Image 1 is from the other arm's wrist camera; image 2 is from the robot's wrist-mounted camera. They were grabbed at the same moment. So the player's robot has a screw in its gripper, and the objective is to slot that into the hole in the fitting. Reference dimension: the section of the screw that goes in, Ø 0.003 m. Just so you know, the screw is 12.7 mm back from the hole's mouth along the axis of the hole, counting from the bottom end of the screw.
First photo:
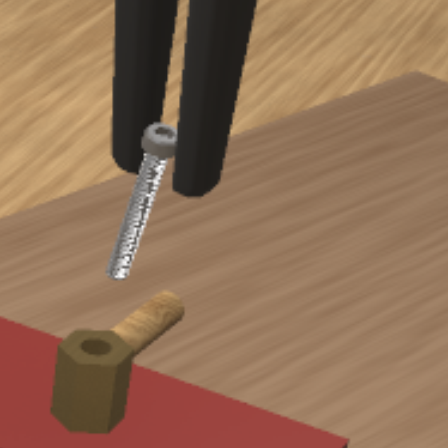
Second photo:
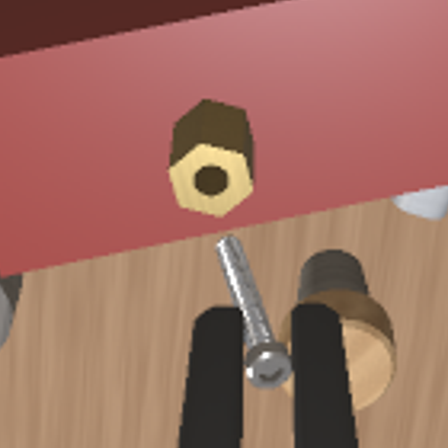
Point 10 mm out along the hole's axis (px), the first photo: (104, 283)
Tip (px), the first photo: (116, 274)
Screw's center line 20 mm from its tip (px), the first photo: (159, 147)
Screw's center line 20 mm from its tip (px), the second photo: (266, 358)
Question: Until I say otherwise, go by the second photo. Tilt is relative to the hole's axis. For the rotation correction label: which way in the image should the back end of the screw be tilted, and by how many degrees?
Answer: Left, 12°
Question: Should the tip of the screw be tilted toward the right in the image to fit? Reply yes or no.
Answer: yes
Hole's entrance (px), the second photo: (211, 180)
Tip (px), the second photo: (228, 245)
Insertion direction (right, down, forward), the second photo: [-0.11, -0.41, 0.90]
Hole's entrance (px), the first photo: (96, 347)
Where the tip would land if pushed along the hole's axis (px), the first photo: (105, 355)
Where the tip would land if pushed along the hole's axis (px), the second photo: (231, 186)
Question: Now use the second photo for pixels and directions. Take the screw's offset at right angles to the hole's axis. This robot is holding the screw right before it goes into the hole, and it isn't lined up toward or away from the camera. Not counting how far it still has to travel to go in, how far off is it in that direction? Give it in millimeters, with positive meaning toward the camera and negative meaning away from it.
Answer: -0.7 mm
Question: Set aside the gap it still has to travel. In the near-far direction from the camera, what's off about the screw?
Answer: It's too far from the camera.
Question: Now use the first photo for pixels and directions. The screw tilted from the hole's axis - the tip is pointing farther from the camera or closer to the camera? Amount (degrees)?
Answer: Farther, 8°
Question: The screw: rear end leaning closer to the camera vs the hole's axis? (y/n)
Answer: Yes
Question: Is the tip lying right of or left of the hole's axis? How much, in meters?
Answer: Right, 0.0014 m
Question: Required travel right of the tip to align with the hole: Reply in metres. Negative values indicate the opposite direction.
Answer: -0.0014
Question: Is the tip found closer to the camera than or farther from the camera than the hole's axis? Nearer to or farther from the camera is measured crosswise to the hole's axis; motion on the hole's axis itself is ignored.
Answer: Closer
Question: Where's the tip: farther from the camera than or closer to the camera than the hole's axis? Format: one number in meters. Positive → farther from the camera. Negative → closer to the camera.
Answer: -0.0021
